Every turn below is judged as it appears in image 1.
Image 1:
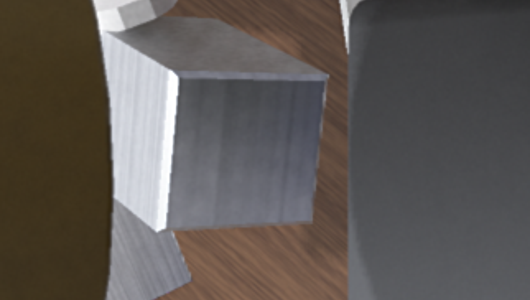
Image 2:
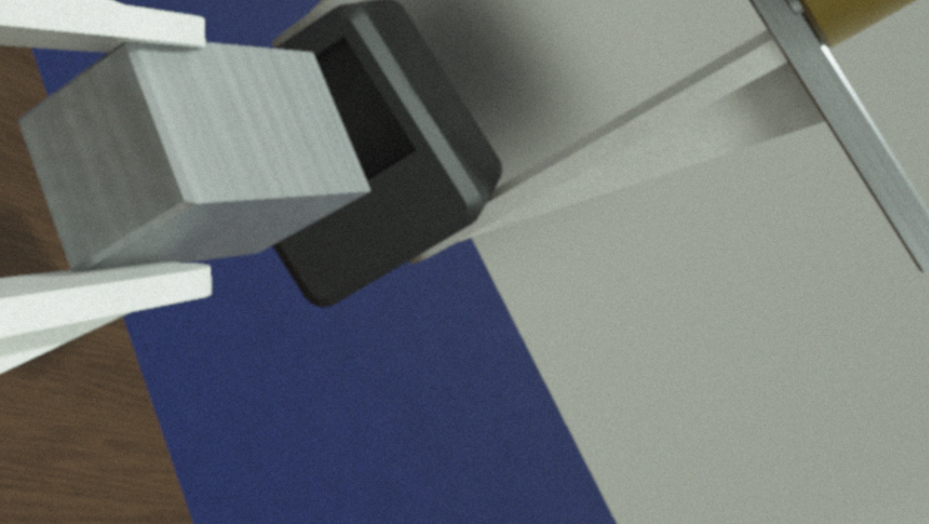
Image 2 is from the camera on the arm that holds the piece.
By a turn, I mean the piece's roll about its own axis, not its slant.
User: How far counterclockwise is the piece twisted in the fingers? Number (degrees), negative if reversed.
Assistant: -25
